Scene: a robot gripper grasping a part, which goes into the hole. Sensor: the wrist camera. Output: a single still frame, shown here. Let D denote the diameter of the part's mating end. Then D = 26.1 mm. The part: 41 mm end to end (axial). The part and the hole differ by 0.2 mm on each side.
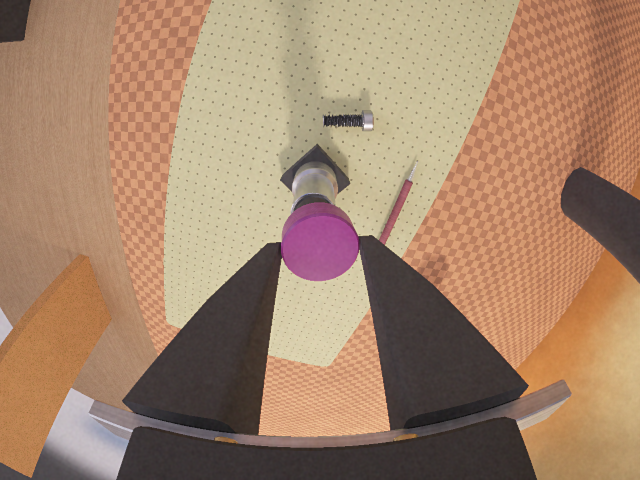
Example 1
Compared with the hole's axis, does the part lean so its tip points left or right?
Left
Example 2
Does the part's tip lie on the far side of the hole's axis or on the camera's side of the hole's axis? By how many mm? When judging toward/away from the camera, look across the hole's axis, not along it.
Camera's side, 5 mm
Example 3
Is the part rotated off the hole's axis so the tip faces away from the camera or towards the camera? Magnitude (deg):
Away, 2 degrees
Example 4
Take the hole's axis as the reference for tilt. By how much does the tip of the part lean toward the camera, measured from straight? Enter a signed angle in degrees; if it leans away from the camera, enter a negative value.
-2°
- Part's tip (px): (313, 215)
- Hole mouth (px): (313, 214)
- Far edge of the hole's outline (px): (312, 232)
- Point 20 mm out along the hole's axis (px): (313, 229)
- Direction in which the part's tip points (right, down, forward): [-0.10, -0.48, 0.87]
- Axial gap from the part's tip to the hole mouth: 12 mm
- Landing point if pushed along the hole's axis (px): (314, 207)
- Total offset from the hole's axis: 5 mm
